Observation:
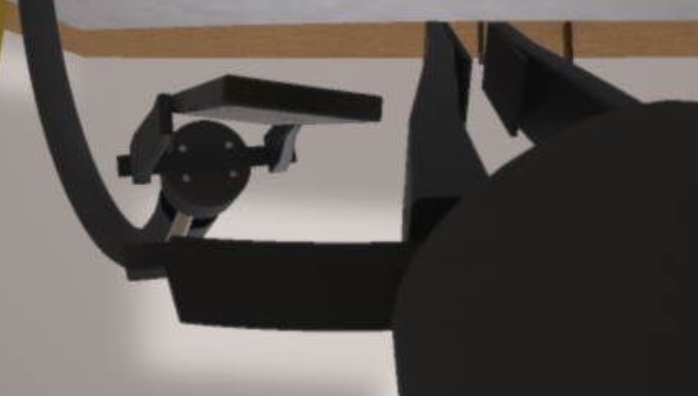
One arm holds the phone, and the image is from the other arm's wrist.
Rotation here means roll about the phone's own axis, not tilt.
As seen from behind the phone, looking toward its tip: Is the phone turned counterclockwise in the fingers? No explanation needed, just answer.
Yes
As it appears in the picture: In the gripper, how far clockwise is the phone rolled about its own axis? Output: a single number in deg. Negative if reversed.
+10
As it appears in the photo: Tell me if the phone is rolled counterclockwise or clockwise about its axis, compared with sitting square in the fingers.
Clockwise
